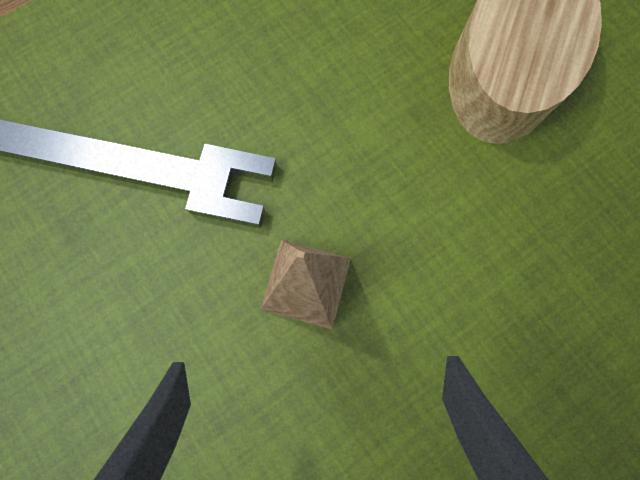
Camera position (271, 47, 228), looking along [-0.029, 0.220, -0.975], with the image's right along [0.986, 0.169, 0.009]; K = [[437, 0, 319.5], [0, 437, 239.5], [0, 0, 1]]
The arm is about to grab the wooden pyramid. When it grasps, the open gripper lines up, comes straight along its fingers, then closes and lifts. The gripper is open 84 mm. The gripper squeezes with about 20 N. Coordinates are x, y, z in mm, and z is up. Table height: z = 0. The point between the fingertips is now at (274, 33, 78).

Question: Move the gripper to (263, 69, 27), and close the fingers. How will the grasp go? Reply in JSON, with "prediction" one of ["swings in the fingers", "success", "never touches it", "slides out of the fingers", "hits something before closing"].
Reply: {"prediction": "success"}

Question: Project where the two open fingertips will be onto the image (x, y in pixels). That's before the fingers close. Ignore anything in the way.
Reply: (213, 288) and (396, 284)

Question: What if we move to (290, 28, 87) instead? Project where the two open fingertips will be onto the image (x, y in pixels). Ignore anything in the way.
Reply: (226, 413) and (501, 407)

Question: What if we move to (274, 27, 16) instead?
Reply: (222, 386) and (404, 381)
